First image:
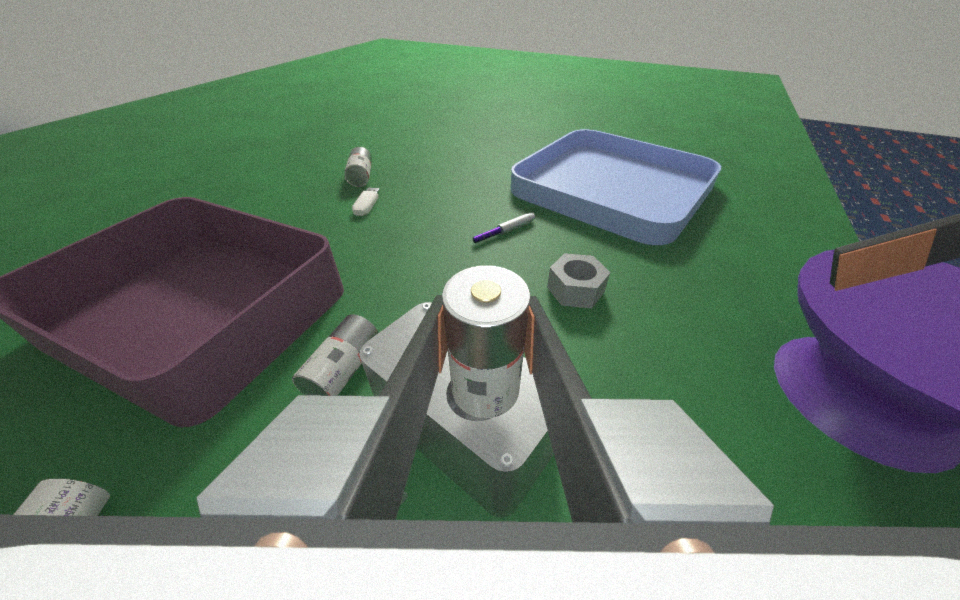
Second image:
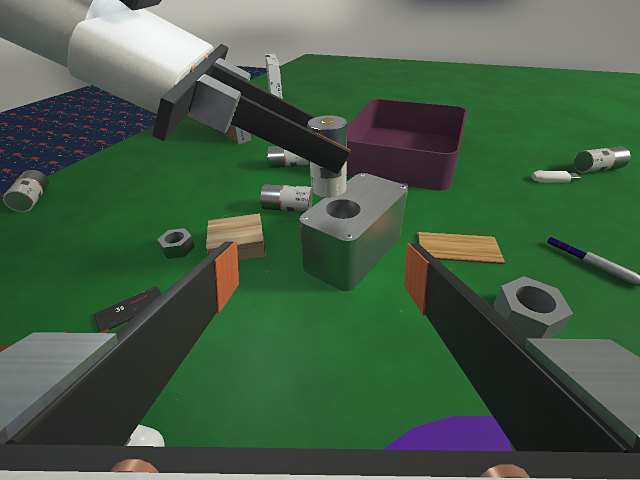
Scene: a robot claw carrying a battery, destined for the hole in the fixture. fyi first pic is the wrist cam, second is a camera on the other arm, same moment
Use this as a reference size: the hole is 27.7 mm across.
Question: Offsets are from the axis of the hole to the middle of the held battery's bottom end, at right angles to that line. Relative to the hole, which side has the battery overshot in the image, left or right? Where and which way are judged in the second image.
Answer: Left
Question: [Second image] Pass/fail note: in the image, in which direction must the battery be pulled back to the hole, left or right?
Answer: Right
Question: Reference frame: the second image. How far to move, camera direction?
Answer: 4.4 mm away from the camera.
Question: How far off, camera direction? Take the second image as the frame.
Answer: 4.4 mm too close to the camera.
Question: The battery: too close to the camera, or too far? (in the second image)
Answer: Too close
